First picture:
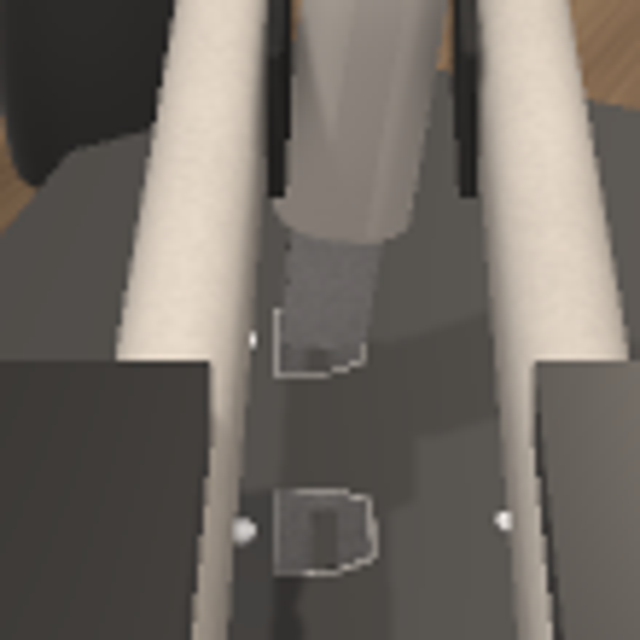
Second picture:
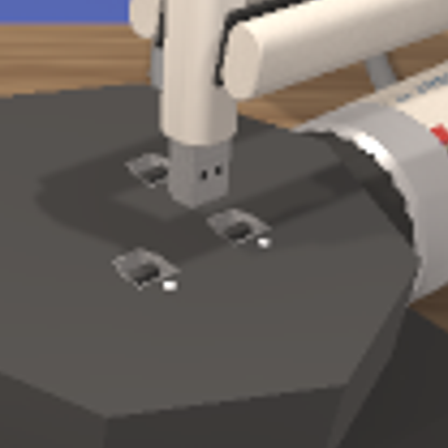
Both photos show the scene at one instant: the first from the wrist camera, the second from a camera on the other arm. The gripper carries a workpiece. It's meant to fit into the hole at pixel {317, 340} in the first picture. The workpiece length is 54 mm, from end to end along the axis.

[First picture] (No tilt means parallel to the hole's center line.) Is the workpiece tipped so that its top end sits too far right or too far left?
right

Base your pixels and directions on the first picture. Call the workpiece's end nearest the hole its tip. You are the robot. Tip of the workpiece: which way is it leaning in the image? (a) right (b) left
b

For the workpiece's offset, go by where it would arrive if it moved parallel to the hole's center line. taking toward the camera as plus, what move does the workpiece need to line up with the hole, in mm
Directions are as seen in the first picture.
-10 mm

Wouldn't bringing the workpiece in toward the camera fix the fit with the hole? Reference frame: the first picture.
No

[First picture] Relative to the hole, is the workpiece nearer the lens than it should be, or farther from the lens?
Nearer
